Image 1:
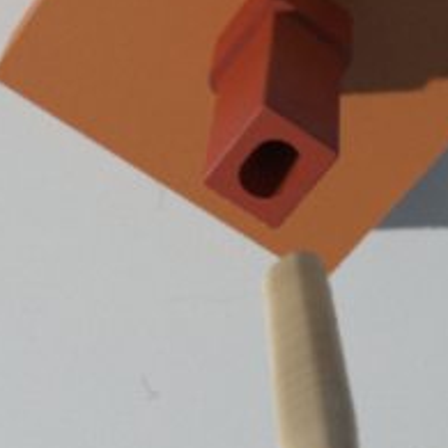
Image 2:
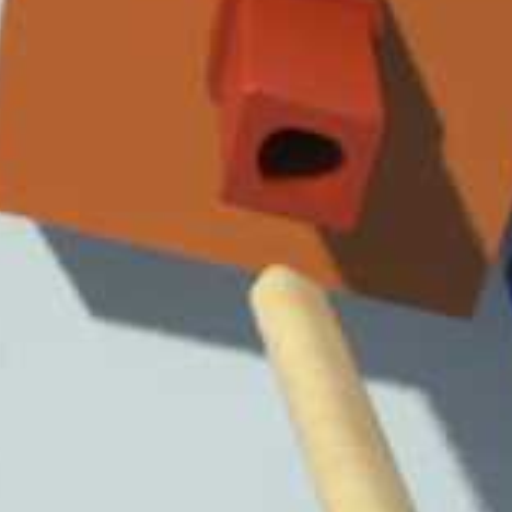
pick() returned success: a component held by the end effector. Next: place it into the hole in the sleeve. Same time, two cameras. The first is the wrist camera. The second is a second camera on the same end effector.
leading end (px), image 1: (293, 265)
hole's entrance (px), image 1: (269, 169)
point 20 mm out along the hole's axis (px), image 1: (263, 237)
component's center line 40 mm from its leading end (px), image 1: (314, 407)
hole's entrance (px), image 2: (301, 163)
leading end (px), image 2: (283, 285)
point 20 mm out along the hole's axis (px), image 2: (306, 236)
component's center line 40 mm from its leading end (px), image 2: (359, 486)
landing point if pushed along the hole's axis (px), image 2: (280, 209)
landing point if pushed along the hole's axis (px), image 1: (297, 195)
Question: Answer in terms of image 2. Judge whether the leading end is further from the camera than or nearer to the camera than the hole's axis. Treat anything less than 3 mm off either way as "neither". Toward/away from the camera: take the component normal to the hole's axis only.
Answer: further
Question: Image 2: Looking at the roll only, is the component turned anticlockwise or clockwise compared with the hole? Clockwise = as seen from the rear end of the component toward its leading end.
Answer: clockwise
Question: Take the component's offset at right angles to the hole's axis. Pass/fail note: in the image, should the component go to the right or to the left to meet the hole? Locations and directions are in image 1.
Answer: To the left
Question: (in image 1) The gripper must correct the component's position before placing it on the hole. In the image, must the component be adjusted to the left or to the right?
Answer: To the left
